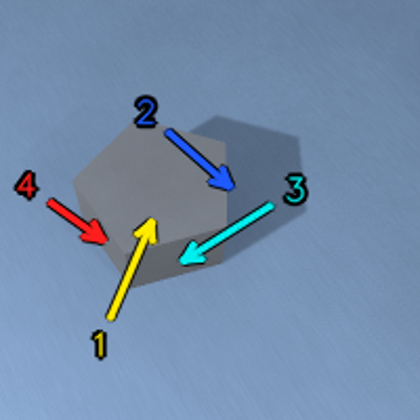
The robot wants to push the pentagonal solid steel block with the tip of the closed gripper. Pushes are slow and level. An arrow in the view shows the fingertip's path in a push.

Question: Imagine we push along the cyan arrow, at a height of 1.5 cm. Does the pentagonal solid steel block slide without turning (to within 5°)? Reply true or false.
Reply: false
